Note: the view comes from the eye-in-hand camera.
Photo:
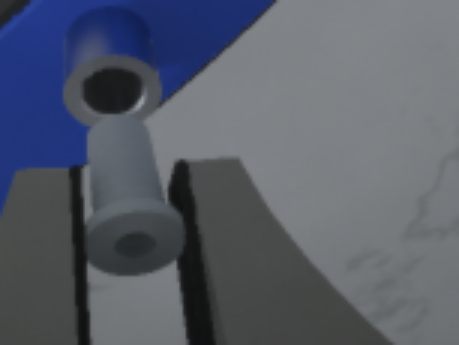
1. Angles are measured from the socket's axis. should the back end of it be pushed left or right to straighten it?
left

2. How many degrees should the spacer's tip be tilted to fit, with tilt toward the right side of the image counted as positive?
2°
